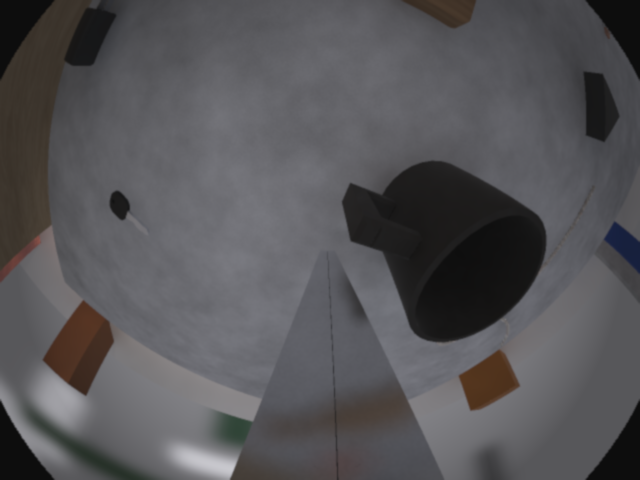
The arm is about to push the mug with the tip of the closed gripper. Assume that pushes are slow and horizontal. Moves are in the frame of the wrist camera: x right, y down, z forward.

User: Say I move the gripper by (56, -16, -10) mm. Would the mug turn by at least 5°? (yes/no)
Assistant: yes

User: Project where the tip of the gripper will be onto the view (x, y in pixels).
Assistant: (446, 222)

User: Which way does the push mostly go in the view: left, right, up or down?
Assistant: right

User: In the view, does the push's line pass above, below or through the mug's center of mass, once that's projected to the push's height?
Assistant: Above it
